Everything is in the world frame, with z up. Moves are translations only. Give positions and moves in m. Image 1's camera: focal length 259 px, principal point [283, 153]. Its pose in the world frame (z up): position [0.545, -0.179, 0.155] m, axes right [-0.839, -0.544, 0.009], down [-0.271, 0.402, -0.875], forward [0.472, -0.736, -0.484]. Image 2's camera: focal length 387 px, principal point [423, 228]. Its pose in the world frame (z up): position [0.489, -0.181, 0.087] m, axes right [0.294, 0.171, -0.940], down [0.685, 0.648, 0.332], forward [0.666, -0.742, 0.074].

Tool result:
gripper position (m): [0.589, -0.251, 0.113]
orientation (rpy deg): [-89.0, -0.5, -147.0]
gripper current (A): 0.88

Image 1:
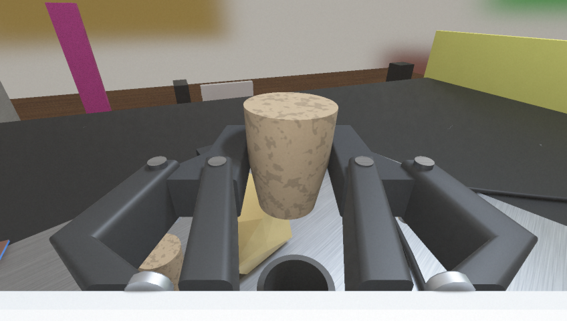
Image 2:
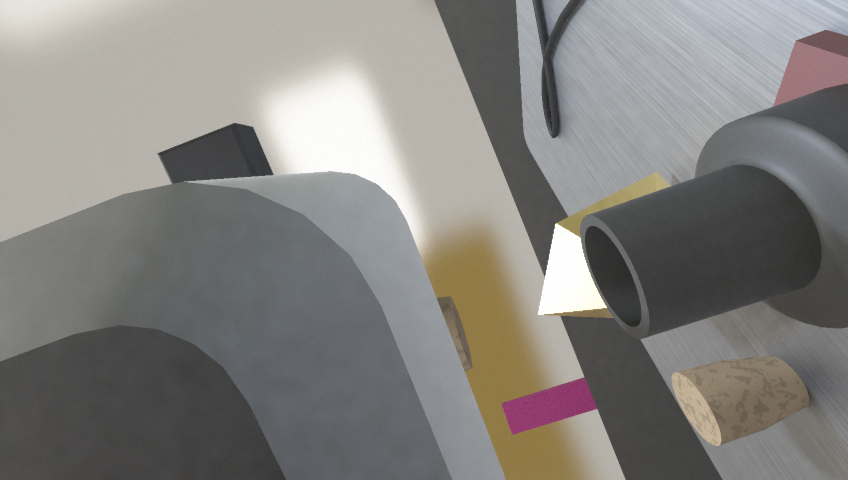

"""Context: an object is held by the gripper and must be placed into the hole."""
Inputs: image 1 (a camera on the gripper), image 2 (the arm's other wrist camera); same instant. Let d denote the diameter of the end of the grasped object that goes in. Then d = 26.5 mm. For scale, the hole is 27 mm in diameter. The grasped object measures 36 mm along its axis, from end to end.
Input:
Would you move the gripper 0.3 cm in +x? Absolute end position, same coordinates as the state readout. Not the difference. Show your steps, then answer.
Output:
Now at [0.589, -0.251, 0.113]
Move by [0.003, 0.000, 0.000]
x: 0.589 + 0.003 = 0.592
y: -0.251 + 0.000 = -0.251
z: 0.113 + 0.000 = 0.113
Answer: [0.592, -0.251, 0.113]
